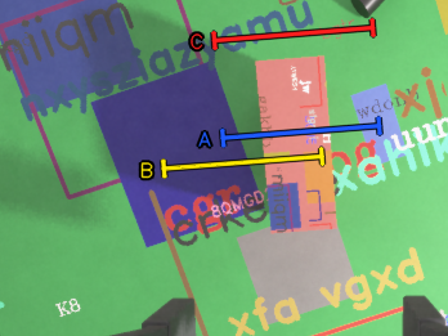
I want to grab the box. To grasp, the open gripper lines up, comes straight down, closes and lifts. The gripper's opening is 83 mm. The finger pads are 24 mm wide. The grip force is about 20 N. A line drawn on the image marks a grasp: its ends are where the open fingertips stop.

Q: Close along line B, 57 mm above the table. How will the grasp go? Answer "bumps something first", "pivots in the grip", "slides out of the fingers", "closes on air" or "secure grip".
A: bumps something first
